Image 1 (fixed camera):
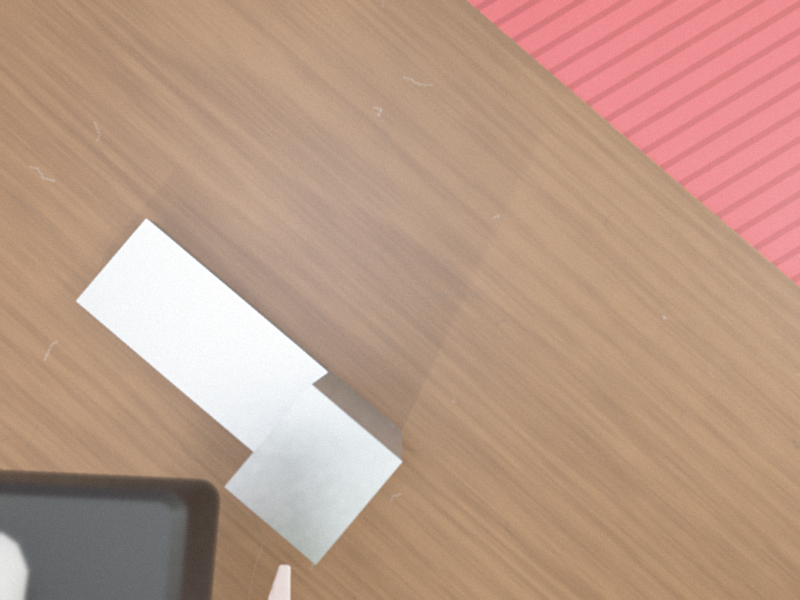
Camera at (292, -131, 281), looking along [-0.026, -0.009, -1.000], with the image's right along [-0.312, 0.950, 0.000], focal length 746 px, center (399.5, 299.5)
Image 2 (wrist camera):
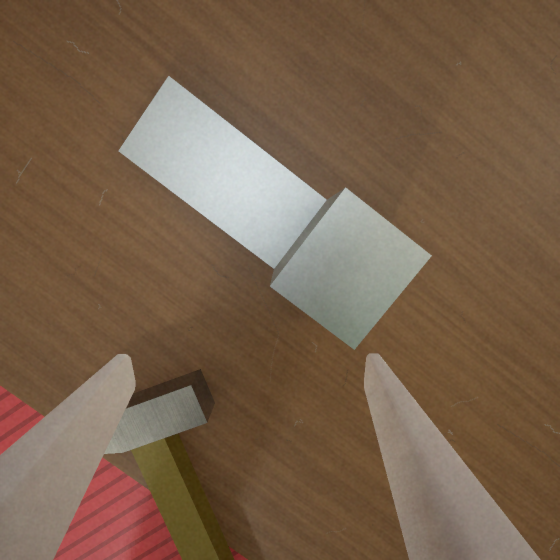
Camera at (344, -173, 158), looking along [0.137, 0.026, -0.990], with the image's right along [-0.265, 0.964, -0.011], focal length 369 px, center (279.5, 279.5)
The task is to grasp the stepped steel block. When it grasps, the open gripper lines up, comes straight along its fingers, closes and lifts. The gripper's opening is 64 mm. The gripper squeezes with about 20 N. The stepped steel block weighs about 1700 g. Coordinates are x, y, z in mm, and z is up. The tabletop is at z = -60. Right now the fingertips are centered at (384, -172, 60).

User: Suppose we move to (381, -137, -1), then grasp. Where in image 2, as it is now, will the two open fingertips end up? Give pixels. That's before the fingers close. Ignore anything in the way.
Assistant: (267, 330) and (412, 329)

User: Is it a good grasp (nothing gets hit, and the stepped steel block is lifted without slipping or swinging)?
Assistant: No.
